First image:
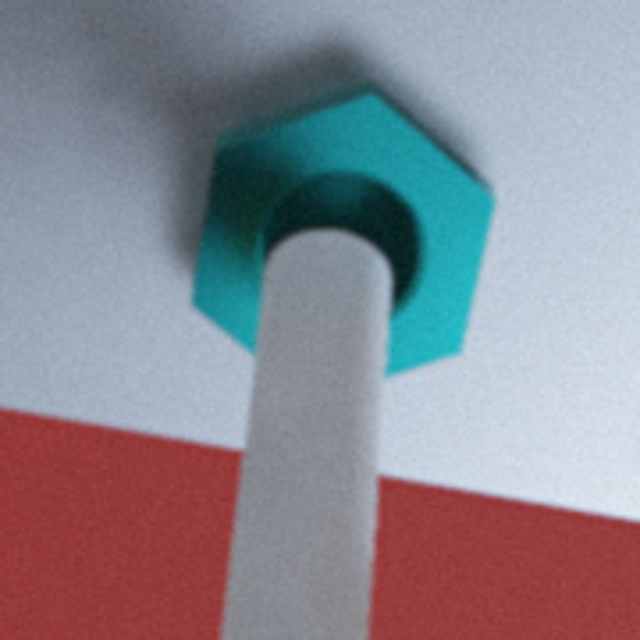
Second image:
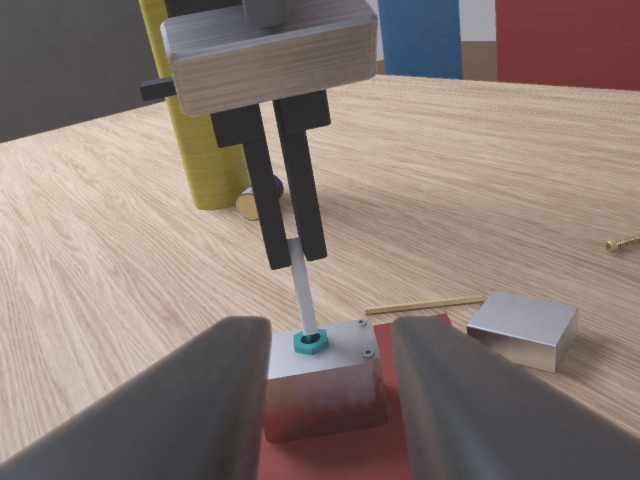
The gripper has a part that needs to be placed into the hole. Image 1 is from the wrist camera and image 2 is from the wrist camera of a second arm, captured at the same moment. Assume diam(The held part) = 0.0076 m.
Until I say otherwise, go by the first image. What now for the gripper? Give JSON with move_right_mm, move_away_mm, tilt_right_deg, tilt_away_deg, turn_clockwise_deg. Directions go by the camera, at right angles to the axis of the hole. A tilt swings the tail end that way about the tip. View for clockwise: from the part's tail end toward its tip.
{"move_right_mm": 0.9, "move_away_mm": -1.1, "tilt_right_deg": 4, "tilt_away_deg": -24, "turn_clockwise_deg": 0}

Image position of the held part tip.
x=327, y=279

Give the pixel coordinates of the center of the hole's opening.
x=341, y=253

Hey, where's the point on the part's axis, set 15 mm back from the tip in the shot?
x=311, y=457

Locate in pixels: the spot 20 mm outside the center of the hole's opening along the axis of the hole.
x=344, y=365

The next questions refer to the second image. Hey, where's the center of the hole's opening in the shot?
x=310, y=337

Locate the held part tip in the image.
x=310, y=333

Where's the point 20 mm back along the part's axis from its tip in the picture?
x=303, y=294

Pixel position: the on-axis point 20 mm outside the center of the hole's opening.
x=303, y=304

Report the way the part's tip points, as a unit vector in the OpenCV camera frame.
[0.18, 0.98, 0.00]

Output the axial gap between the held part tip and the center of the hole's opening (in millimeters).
2

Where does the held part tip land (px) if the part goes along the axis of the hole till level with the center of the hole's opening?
x=311, y=336

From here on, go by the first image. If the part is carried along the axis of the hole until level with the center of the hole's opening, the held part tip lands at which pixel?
x=327, y=270
